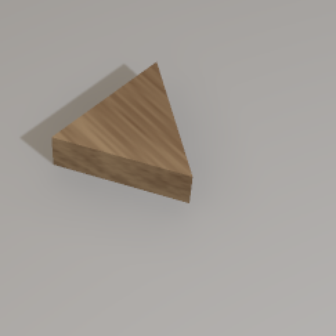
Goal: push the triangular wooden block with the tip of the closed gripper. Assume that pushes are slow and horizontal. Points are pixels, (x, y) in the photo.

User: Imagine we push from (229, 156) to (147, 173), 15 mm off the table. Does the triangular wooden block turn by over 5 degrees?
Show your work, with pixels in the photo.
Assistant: In the photo, it goes mostly left.
The center of mass is at (133, 137).
The push's line passes below the center of mass.
Pushing left, below the center of mass, turns it clockwise.
Answer: Yes
